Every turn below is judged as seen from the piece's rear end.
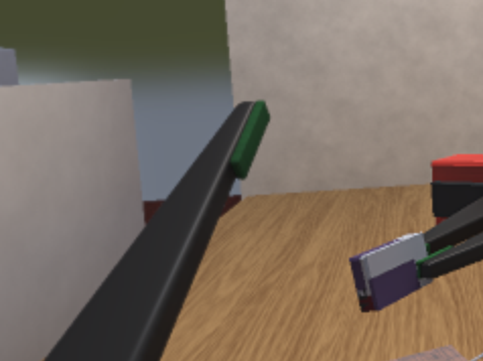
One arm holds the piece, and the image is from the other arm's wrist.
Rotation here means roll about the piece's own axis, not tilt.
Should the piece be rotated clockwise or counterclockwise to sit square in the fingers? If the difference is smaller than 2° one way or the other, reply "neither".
Counterclockwise
